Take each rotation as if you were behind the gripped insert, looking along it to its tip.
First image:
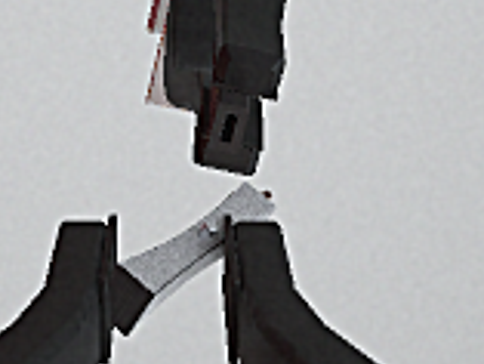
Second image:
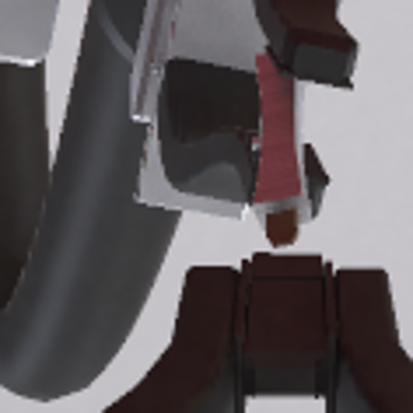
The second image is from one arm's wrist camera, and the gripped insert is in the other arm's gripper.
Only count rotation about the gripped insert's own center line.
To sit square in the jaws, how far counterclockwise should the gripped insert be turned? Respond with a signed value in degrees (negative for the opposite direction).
31
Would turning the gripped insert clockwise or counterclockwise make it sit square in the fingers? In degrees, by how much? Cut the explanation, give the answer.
31° counterclockwise
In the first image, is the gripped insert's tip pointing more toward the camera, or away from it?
away
